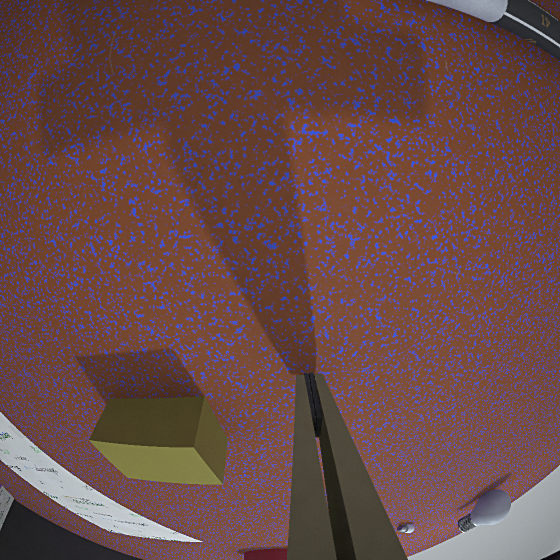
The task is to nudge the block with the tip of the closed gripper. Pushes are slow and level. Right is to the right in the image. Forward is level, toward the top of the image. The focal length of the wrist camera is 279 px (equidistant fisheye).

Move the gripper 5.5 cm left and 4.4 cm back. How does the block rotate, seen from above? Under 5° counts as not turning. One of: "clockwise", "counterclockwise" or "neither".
clockwise
